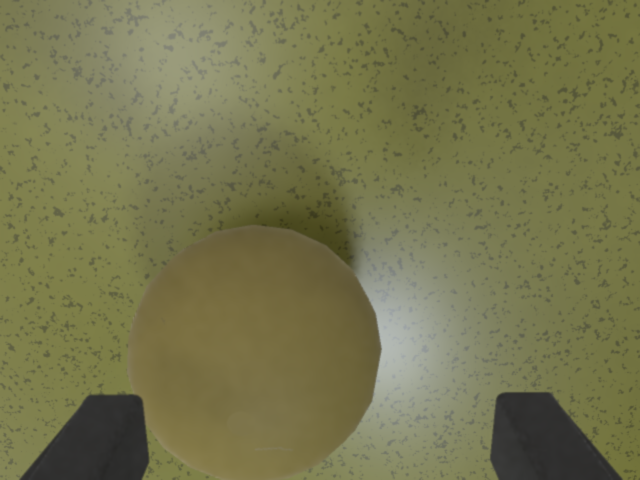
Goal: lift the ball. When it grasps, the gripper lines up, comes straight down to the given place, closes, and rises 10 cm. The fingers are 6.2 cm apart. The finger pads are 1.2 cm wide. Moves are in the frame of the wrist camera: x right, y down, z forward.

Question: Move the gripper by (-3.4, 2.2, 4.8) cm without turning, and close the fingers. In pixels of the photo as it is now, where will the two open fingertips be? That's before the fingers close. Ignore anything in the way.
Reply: (74, 452) and (308, 450)

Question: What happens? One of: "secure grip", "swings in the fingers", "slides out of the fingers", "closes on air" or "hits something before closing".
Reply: hits something before closing
